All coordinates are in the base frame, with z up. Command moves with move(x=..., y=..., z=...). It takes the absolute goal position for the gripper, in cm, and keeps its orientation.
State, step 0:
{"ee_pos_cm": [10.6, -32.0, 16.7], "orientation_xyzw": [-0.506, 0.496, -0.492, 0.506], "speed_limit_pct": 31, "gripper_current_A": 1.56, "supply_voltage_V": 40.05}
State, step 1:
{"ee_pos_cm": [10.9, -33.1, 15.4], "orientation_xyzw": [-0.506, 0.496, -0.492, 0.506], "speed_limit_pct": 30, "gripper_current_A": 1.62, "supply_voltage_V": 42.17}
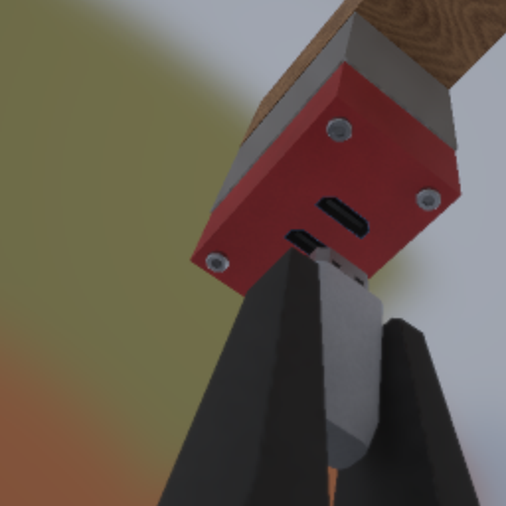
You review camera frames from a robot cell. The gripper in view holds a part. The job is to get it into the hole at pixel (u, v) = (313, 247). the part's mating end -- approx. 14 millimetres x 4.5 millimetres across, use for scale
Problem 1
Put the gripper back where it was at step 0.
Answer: move(x=10.6, y=-32.0, z=16.7)
